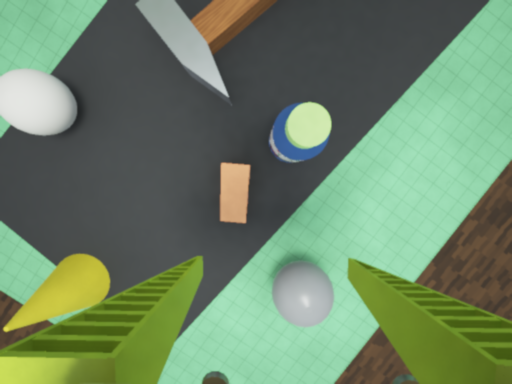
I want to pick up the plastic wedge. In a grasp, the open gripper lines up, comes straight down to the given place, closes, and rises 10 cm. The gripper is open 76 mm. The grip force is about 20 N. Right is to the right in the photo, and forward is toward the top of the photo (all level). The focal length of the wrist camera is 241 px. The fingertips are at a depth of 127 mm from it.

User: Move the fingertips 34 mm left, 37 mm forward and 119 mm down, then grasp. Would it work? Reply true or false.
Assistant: true
